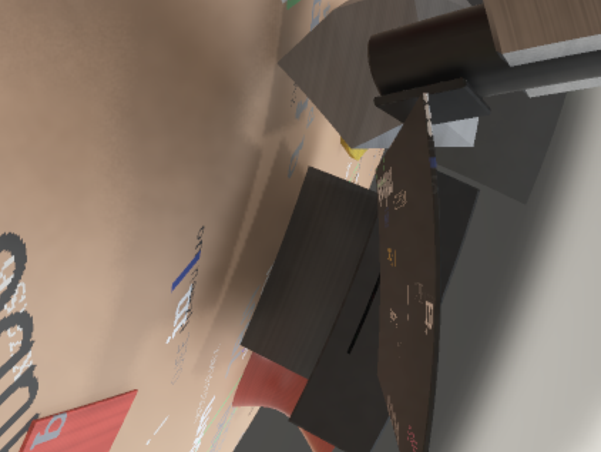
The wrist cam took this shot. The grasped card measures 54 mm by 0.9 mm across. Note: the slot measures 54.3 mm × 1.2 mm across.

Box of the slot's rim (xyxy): [347, 183, 414, 351]
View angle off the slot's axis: 3.1°
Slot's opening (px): (383, 267)
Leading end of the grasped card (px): (381, 272)
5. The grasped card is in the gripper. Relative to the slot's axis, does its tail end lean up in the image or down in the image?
Down
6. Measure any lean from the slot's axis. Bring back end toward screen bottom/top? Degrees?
Toward screen top, 4.7°
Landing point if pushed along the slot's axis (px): (379, 274)
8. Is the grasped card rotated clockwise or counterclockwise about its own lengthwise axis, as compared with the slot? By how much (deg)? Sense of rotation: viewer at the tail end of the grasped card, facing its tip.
Counterclockwise, 23.3°
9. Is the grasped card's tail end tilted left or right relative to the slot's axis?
Right
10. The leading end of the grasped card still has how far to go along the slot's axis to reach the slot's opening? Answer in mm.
Can't tell exactly when looking along the axis: probably 7 to 26 mm. A side view would help.
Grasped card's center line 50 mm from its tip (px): (404, 286)
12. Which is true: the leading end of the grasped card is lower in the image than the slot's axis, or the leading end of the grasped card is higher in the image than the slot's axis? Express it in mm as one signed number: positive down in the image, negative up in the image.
1.8
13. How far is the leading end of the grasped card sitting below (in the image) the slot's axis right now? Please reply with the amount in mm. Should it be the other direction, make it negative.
1.8
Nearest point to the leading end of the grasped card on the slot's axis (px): (385, 265)
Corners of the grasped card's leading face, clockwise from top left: (375, 175), (378, 174), (380, 368), (377, 368)
